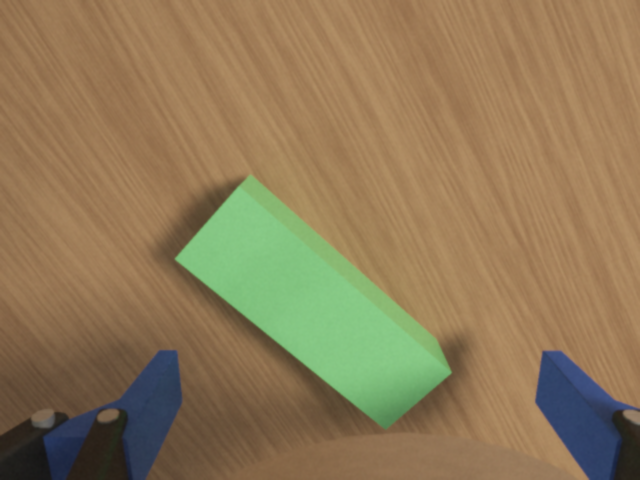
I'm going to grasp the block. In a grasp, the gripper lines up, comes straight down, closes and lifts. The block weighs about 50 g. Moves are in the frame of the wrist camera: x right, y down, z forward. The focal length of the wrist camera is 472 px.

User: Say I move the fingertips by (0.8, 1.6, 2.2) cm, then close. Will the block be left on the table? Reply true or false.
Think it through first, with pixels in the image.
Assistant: Open fingertips: (222, 404) and (532, 405)
Their height above the table: 1.1 cm
Way in: clear.
The fingers overlap it by 1.1 cm from their tips.
They only catch its edge, so the first finger pushes it aside.
Answer: true

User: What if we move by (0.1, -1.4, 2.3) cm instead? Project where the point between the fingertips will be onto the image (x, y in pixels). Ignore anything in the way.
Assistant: (357, 318)

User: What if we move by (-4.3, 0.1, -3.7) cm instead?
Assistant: (179, 430)

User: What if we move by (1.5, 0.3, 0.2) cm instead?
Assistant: (405, 383)
